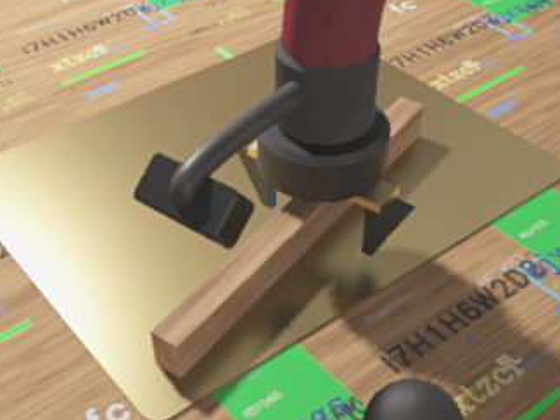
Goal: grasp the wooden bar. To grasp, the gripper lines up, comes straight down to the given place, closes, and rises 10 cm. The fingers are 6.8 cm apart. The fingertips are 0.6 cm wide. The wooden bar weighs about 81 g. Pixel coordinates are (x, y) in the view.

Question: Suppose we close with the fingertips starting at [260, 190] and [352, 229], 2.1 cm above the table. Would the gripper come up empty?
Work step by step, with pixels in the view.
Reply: Way in: clear.
The fingers overlap it by 0.6 cm from their tips.
Width at the pads: 1.8 cm
Once gripped, the pads press on it head-on.
Weight: about 81 g
Center of mass: [305, 218], 0.0 cm horizontally from the middle of where it's gripped
The pads can hold that.
Answer: No.
